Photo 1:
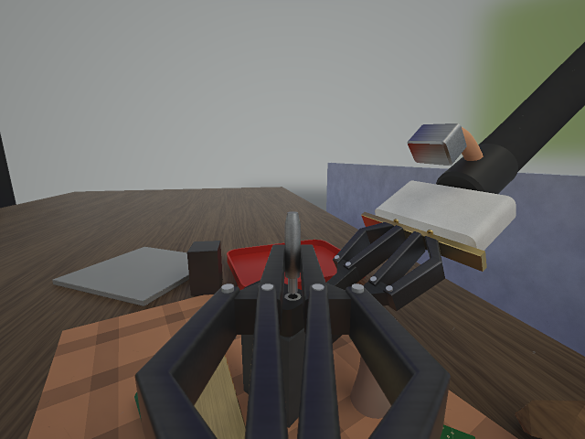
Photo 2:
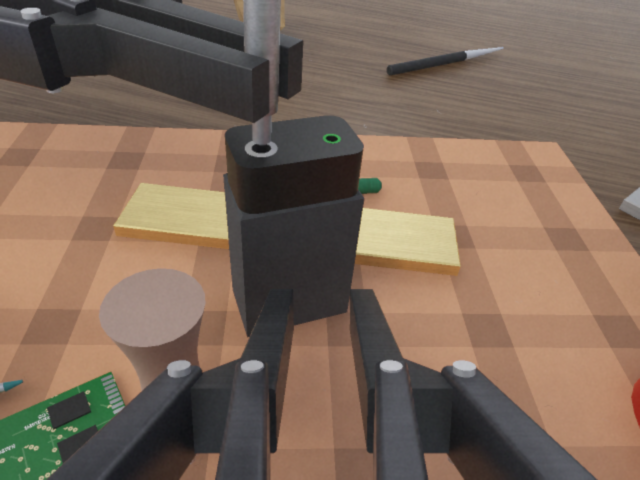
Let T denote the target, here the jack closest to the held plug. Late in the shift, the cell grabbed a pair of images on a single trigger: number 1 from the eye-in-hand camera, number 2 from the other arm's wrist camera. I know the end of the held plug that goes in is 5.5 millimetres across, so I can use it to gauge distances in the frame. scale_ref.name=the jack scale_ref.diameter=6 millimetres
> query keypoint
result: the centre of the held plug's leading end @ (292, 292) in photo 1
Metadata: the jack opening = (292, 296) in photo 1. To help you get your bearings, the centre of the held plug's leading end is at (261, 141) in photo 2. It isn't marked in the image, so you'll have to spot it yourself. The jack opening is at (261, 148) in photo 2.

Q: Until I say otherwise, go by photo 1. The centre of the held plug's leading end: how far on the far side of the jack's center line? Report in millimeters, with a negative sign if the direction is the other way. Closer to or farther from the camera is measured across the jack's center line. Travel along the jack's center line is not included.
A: 0
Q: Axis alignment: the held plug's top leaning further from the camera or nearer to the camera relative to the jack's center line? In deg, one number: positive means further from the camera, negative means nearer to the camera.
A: 1.2
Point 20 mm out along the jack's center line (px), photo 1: (292, 265)
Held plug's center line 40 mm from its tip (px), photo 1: (292, 227)
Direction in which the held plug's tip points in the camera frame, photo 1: [0.00, 0.98, 0.20]
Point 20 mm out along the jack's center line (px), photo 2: (260, 85)
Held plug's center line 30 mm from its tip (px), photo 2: (262, 41)
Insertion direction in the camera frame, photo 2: [-0.06, 0.74, 0.67]
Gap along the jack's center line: 2 mm
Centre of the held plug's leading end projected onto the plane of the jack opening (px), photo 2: (261, 148)
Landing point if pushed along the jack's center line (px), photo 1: (292, 296)
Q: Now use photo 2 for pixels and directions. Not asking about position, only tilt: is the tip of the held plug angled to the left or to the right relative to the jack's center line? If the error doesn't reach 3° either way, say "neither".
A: neither
